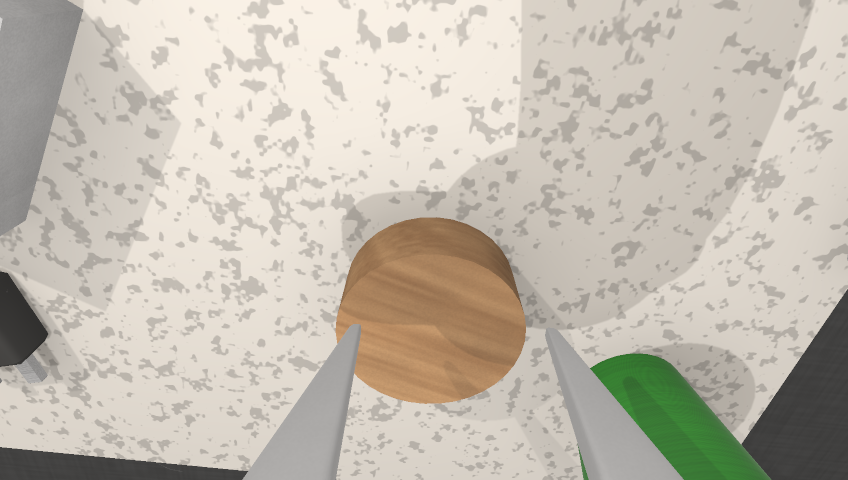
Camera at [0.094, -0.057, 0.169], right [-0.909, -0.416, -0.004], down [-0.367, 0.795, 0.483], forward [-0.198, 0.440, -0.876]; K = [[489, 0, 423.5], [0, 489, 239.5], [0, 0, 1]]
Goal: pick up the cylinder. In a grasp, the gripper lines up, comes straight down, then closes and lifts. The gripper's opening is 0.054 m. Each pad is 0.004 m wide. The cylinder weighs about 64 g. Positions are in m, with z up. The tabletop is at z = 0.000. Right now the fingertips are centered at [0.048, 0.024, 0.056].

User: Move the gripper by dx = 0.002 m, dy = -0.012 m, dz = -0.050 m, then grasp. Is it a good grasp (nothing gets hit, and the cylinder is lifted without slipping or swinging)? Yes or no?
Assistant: No

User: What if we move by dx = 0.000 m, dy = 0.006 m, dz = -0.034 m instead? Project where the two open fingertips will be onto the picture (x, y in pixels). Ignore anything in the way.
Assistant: [366, 279] and [516, 282]

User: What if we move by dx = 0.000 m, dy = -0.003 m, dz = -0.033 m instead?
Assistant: [374, 262] and [529, 265]

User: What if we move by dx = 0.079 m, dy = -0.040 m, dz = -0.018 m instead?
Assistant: [140, 69] and [350, 73]
